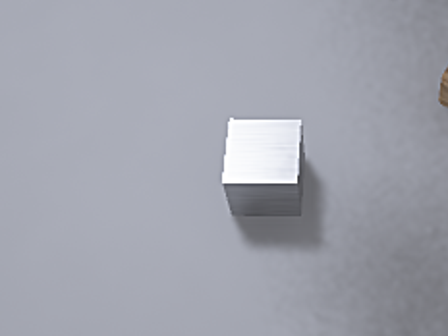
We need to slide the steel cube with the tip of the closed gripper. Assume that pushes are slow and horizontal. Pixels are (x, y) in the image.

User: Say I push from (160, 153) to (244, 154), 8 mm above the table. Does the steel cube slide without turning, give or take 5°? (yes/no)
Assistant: no
